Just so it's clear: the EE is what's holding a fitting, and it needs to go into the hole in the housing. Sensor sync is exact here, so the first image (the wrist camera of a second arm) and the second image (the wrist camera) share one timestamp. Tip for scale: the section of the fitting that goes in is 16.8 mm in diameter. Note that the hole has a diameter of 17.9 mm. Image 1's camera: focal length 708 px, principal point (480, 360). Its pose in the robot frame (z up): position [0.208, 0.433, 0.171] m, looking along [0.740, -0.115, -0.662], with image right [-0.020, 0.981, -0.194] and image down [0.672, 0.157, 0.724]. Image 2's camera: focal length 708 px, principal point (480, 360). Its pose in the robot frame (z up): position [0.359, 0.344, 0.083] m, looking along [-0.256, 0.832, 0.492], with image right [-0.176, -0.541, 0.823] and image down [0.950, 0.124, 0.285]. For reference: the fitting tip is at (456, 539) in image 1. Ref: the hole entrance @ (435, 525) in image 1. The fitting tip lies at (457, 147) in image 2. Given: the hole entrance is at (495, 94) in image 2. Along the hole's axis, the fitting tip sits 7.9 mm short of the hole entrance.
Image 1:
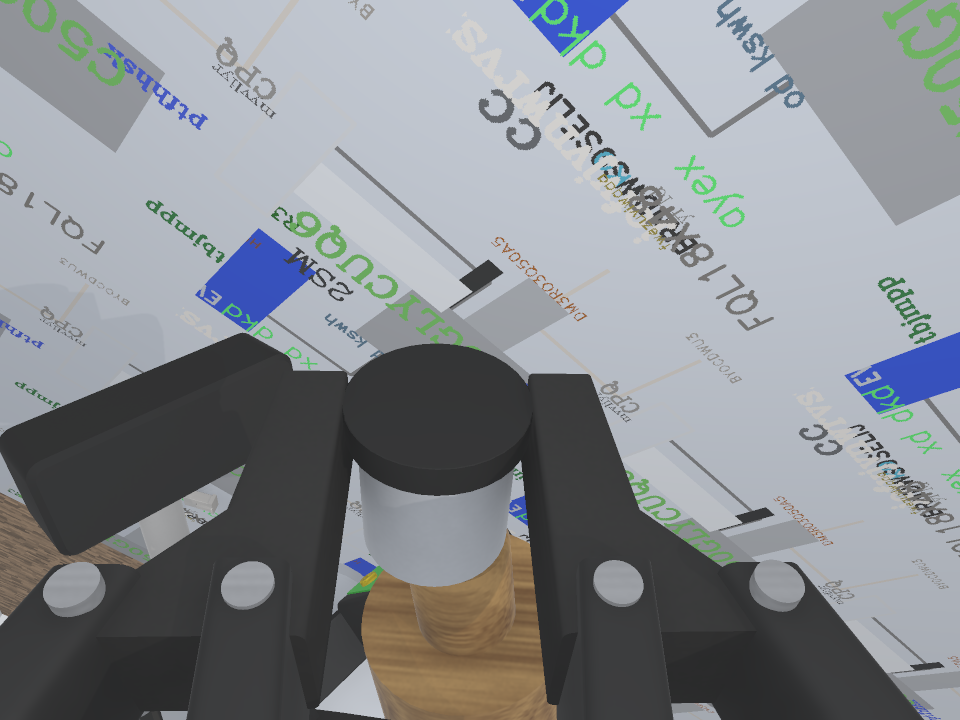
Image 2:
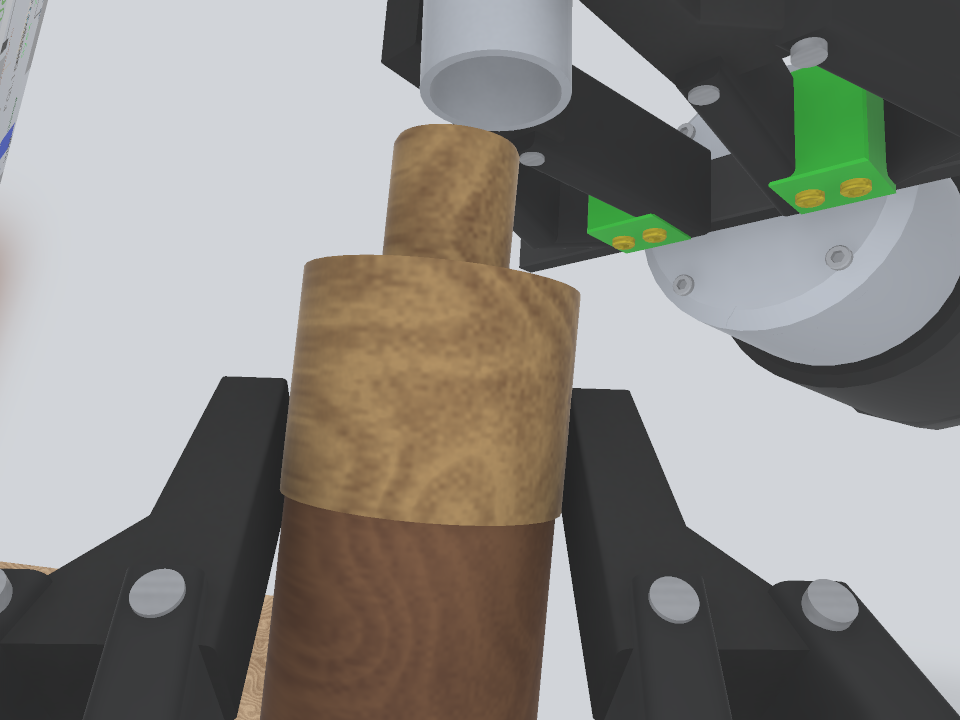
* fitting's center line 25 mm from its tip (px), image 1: (469, 632)
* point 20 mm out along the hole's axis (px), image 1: (433, 605)
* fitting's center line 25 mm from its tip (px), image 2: (438, 333)
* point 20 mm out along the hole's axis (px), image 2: (492, 235)
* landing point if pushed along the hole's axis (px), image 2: (459, 92)
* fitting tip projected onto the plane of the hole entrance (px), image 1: (457, 506)
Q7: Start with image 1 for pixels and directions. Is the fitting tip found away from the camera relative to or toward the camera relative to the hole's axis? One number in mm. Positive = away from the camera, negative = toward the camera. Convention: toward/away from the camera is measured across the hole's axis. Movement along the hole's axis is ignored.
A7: 4
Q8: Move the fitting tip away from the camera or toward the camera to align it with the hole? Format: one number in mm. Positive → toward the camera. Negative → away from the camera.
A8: 4
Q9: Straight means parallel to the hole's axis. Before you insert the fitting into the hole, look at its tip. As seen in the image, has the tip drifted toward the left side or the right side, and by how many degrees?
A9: The left side, 7 degrees
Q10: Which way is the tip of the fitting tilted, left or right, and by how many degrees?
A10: Left, 7 degrees
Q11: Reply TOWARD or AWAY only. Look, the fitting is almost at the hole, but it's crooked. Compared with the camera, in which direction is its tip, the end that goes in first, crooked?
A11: AWAY
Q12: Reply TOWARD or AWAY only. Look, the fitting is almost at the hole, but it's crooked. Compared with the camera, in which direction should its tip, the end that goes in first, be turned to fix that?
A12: TOWARD
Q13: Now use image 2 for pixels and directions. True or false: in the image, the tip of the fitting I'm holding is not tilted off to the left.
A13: True
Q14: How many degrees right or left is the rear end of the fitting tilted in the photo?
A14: 4° left.
